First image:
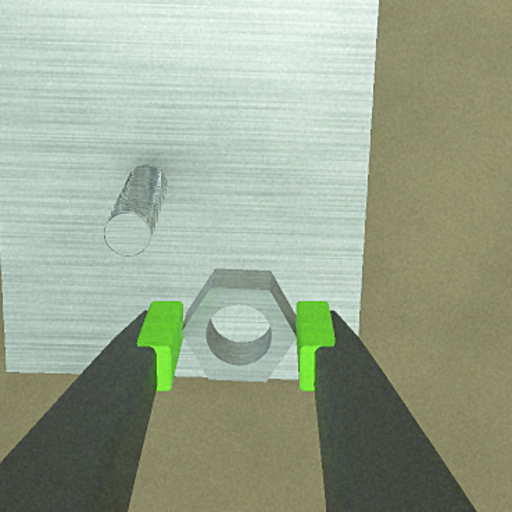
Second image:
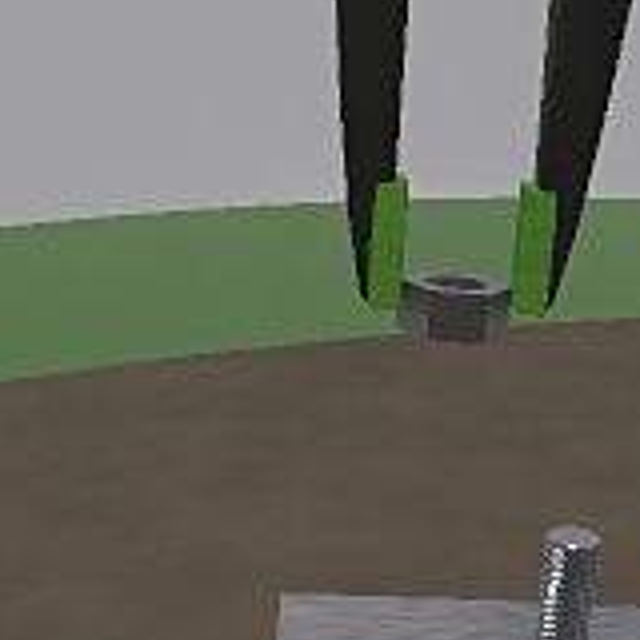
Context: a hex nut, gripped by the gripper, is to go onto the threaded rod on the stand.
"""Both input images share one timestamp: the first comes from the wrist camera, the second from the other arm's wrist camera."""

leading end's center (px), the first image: (241, 313)
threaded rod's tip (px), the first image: (127, 234)
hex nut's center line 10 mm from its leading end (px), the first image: (238, 335)
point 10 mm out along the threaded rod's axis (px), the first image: (121, 249)
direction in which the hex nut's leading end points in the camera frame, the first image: [0.03, -0.28, 0.96]
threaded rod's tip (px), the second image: (574, 536)
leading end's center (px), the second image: (451, 332)
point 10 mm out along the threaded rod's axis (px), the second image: (579, 492)
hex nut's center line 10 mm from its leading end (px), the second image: (456, 283)
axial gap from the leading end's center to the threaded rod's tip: 42.6 mm
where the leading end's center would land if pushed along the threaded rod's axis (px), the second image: (437, 528)
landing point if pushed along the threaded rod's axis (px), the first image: (246, 240)

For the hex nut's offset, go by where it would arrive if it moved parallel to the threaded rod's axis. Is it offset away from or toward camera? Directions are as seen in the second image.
Toward

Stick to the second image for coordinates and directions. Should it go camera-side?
No.
